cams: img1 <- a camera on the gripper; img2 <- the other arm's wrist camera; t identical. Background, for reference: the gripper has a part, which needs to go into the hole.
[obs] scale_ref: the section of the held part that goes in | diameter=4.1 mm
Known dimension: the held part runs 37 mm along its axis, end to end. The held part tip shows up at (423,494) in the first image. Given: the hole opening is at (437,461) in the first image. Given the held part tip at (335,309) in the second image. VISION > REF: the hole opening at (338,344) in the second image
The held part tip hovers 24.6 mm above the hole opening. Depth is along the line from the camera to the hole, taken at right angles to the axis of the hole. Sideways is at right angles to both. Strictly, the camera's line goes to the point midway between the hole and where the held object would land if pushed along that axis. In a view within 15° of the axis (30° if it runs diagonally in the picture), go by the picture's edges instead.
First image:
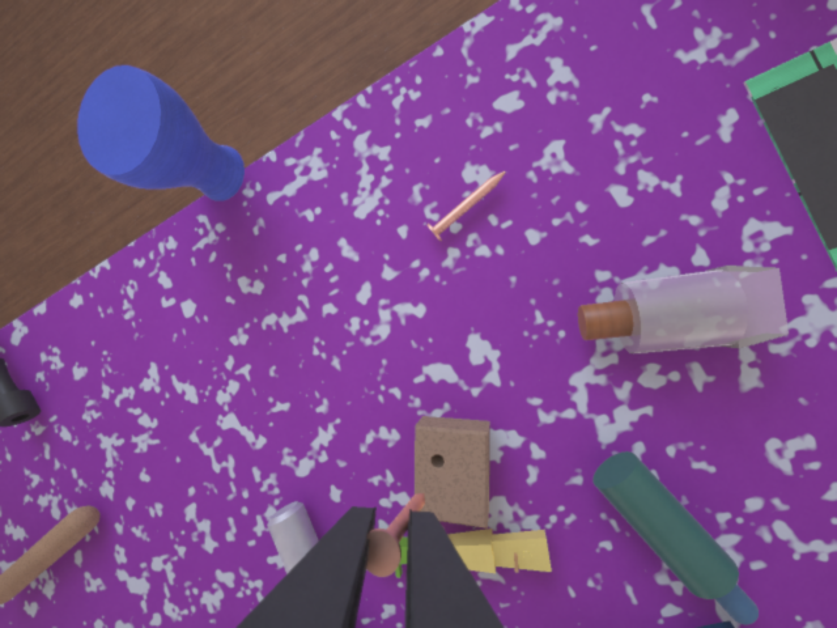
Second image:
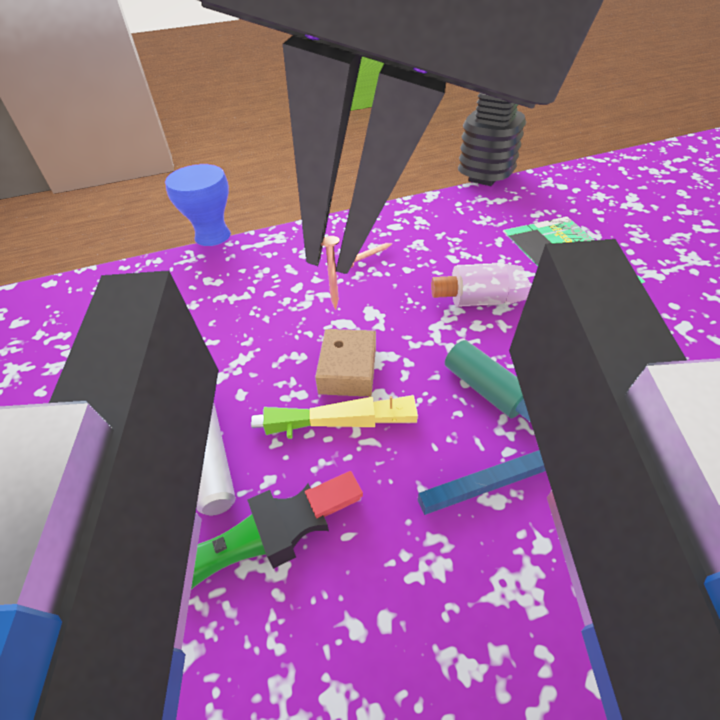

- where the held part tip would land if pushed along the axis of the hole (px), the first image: (437,461)
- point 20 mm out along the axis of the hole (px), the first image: (426,486)
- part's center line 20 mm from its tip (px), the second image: (332,274)
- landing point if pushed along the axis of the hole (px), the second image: (339,344)
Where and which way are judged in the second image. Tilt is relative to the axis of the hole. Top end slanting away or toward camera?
away
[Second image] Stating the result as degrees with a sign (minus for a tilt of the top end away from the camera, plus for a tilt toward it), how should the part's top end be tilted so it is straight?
+9°
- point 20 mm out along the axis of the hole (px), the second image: (336,316)
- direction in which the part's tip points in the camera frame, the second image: [0.05, 0.79, 0.62]
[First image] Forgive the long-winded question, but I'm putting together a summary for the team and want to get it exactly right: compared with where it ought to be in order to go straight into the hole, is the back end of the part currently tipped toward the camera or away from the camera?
Toward
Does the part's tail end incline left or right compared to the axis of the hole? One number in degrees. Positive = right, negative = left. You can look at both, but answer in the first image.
-5
